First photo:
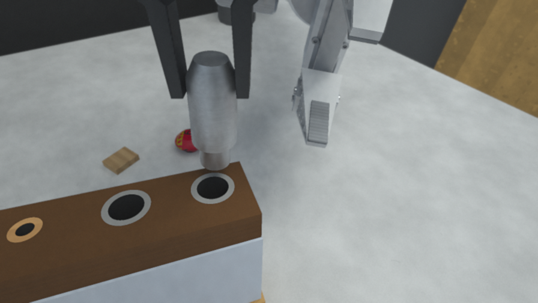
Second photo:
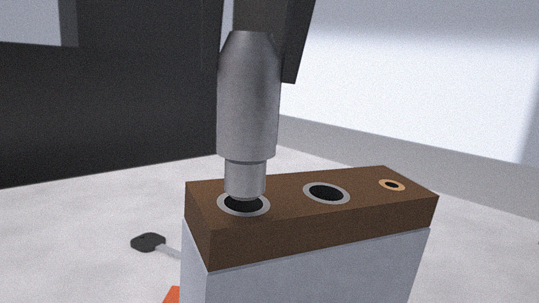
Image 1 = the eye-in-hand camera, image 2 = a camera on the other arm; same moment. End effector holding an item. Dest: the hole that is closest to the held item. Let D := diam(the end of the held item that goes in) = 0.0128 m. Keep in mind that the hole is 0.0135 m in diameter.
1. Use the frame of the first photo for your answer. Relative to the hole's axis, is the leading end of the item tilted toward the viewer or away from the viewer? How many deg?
4° away

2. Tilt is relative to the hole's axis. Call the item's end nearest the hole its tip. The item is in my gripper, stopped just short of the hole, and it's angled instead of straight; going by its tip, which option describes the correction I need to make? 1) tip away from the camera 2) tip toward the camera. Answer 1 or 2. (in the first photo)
2

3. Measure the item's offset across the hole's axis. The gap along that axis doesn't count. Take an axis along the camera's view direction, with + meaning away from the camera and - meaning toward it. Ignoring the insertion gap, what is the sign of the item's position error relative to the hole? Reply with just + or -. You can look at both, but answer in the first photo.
+

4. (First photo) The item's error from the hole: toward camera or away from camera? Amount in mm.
Away from camera, 8 mm.
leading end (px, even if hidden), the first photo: [215, 162]
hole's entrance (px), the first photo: [212, 187]
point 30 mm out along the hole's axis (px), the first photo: [206, 129]
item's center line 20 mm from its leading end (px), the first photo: [214, 126]
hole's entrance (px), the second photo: [243, 202]
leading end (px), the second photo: [244, 195]
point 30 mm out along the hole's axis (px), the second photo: [252, 118]
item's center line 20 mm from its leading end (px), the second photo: [246, 133]
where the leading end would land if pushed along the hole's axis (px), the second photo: [242, 214]
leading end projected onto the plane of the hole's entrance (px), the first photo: [216, 174]
